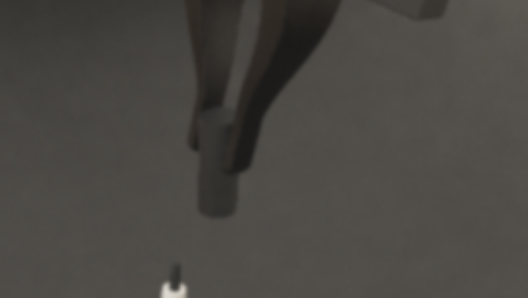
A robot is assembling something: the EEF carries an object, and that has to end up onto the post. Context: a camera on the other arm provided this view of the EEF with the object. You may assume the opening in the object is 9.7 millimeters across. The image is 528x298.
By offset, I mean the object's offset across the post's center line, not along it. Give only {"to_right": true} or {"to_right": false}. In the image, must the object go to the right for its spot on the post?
{"to_right": false}
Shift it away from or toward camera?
Toward
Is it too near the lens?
No
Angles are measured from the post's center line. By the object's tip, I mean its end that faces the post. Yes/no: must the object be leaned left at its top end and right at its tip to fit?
no
